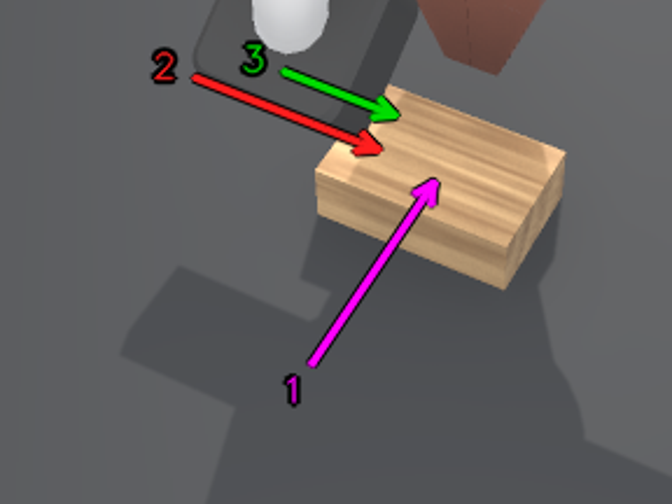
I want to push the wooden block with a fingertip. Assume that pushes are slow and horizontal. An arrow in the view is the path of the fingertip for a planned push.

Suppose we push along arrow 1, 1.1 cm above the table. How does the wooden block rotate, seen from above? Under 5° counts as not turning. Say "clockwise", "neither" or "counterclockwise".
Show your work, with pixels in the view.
The push goes from (312, 363) to (434, 183).
In the view, it goes mostly up.
The center of mass is at (440, 183). Projected to the push's height, it's at (441, 174).
The push's line passes through the center of mass.
Pushing up, through the center of mass, slides it with almost no turn.
Answer: neither
